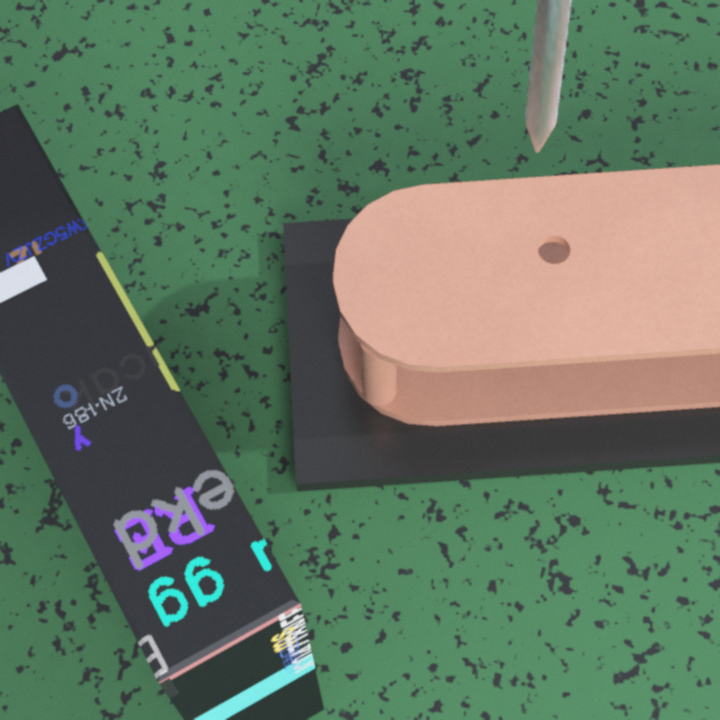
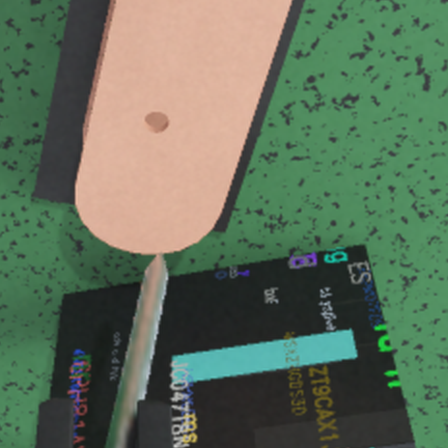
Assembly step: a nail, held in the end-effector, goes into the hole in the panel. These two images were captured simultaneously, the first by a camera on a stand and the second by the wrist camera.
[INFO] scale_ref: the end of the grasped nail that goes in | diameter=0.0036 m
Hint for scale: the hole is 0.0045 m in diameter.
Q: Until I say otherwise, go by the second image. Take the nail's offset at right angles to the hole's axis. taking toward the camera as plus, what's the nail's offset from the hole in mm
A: -5.4 mm
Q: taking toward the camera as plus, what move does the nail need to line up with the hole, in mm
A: +5.4 mm
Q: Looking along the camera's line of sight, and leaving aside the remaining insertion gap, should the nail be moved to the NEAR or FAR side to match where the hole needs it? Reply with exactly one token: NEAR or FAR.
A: NEAR
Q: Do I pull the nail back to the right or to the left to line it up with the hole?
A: left
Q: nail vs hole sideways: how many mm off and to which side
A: 1.2 mm, right
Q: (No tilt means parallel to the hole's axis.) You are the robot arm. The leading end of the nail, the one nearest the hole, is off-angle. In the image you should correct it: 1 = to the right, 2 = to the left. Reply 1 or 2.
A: 2
